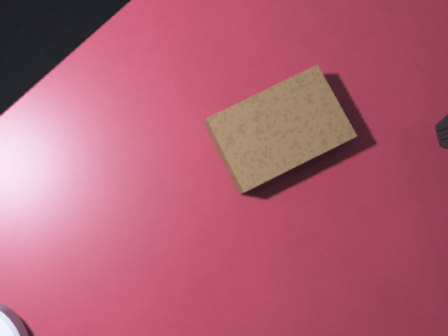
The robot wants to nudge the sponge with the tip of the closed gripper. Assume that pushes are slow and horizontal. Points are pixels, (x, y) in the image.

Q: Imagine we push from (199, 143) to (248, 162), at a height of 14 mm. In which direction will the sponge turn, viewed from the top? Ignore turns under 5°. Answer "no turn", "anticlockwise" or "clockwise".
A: anticlockwise
